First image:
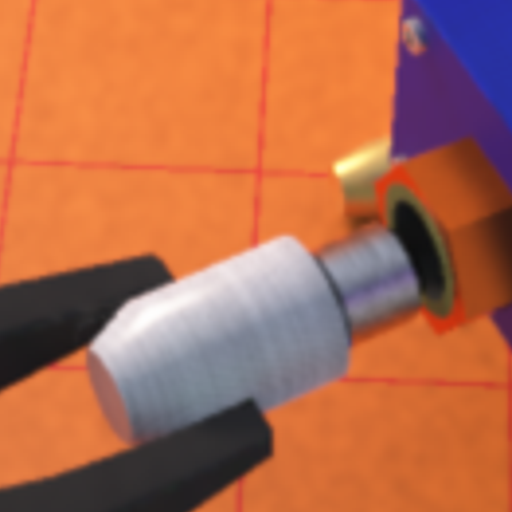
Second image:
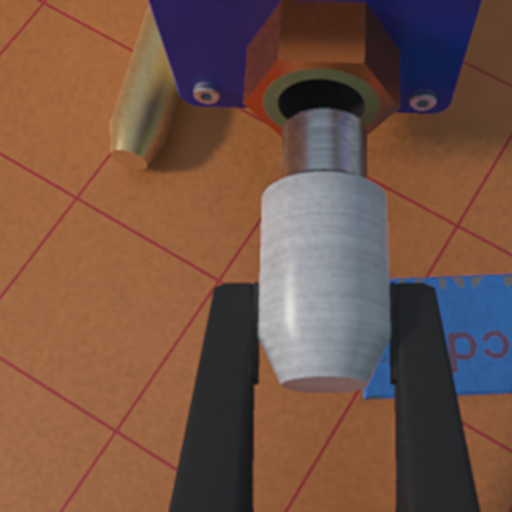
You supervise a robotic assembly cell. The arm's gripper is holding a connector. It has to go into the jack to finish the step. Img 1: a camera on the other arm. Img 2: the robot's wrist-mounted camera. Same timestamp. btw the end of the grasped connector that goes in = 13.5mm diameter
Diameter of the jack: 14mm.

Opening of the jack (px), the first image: (419, 250)
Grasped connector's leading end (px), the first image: (406, 265)
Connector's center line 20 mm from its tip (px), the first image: (270, 325)
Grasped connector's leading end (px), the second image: (324, 122)
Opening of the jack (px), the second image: (321, 105)
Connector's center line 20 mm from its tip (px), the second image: (324, 238)
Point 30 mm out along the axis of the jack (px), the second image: (313, 283)
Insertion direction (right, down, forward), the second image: [0.04, -0.96, 0.27]
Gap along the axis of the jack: 2 mm
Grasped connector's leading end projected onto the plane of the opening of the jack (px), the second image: (325, 110)
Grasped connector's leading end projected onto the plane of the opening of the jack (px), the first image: (420, 259)
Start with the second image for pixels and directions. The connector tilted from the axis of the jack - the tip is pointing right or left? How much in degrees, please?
2 deg left
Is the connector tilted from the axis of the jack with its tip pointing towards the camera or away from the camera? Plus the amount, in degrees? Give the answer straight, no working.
0 deg
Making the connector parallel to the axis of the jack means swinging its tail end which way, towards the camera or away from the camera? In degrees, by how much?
0 deg
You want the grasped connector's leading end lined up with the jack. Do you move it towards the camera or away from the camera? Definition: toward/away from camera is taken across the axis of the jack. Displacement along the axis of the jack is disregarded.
Towards
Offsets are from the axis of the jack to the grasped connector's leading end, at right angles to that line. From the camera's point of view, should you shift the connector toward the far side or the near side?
The near side
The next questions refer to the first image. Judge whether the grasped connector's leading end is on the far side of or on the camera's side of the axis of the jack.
Far side
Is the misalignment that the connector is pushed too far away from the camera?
Yes
